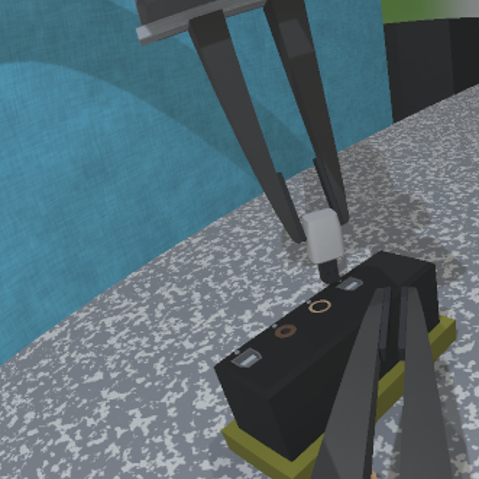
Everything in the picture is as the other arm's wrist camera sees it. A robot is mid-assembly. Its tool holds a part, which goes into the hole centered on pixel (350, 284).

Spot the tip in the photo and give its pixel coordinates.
(331, 279)
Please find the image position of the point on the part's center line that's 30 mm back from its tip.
(319, 217)
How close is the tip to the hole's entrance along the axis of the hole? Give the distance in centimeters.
0.14 cm
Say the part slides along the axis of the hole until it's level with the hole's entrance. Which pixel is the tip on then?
(331, 282)
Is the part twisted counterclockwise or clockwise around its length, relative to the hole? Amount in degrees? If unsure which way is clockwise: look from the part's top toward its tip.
Hard to tell from this view: probably between 42 deg clockwise and 3 deg clockwise. I'd look again from closer, or from another side.
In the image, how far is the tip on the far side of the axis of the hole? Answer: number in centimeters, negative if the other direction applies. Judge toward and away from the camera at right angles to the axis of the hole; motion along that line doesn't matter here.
+0.48
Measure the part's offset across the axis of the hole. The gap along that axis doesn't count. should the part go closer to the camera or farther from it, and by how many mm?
closer to the camera, 4.8 mm
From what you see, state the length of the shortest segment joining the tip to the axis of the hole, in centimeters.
0.96 cm
